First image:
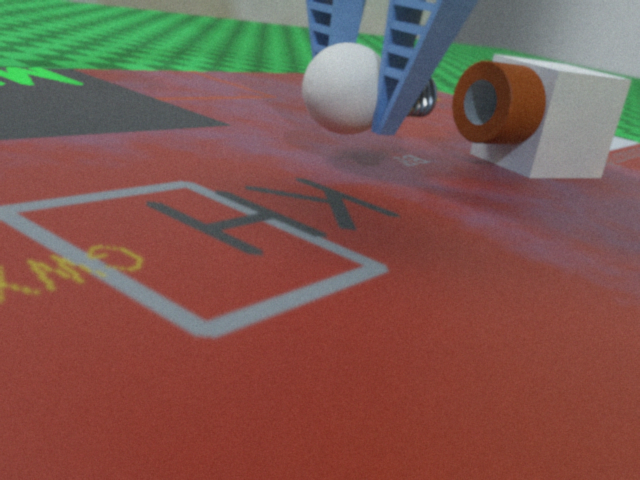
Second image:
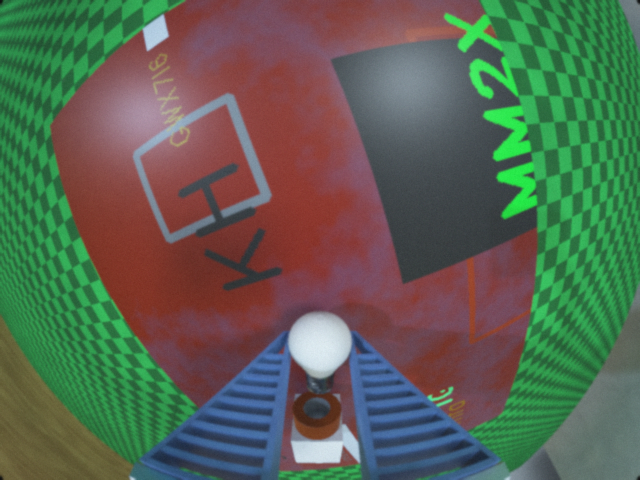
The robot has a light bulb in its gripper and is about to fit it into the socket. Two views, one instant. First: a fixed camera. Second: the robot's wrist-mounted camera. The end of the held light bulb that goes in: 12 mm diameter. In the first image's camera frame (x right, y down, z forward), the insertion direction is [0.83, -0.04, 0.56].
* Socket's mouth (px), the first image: (480,102)
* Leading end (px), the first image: (424,96)
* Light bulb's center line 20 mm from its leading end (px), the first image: (366,91)
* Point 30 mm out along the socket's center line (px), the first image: (400,95)
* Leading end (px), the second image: (320,384)
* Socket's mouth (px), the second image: (316,407)
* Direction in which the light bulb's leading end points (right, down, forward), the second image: [0.00, 0.95, 0.32]
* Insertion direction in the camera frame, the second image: [0.00, 0.95, 0.32]
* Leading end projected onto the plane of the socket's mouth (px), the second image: (320,408)
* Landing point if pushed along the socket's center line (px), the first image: (476,100)

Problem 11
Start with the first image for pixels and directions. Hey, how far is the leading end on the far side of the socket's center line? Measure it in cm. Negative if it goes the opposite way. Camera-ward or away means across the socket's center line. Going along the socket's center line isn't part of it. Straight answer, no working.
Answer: 0.2

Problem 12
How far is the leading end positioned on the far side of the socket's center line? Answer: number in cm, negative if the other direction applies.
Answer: 0.2

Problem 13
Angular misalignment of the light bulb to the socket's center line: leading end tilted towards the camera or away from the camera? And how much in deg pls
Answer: 0.3° towards

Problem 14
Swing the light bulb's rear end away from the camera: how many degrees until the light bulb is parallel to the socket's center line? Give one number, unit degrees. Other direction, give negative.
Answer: -0.3
